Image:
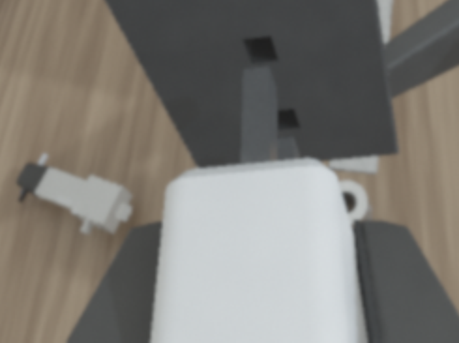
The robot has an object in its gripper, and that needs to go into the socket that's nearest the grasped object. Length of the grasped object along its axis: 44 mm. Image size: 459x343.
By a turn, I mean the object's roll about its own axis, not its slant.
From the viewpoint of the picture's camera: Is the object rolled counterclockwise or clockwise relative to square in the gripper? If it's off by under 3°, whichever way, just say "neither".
counterclockwise
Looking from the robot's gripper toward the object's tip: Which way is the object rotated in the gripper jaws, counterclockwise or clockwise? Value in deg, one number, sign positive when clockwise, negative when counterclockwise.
-11
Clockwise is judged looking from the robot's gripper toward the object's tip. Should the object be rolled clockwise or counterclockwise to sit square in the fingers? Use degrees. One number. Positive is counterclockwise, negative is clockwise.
-11
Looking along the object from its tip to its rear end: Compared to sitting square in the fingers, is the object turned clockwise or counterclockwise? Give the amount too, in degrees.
11° clockwise
